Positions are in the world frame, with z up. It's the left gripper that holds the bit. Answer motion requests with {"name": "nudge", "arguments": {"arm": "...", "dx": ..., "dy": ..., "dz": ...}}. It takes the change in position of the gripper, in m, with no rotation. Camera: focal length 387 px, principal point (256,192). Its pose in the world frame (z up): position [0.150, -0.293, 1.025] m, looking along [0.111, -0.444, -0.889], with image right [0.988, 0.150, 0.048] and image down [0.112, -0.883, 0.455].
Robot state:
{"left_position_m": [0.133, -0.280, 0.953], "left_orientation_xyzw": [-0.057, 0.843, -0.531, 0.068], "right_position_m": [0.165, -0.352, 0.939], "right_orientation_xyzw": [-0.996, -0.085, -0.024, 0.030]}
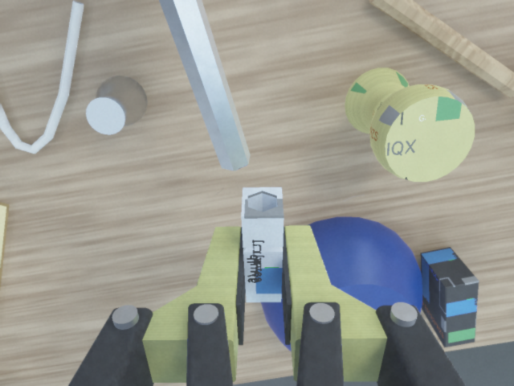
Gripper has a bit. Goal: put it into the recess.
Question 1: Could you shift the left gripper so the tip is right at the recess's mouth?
{"name": "nudge", "arguments": {"arm": "left", "dx": 0.007, "dy": -0.007, "dz": 0.004}}
